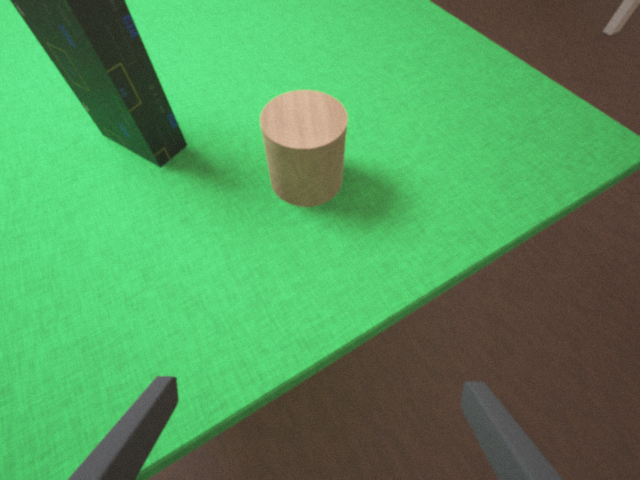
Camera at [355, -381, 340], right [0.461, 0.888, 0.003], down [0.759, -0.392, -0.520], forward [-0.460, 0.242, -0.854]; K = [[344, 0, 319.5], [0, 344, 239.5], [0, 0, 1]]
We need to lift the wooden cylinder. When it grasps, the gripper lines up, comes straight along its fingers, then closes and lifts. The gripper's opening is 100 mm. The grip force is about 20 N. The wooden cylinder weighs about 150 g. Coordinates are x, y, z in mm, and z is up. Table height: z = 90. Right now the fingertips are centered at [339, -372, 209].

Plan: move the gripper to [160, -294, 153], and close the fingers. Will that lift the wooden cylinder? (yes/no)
yes

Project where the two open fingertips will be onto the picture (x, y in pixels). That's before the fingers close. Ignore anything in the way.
[239, 131] and [366, 133]

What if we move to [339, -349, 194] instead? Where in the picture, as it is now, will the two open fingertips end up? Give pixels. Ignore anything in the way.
[248, 365] and [495, 369]

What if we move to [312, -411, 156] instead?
[123, 391] and [325, 394]

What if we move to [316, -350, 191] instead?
[227, 318] and [452, 322]

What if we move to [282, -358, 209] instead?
[175, 246] and [403, 250]
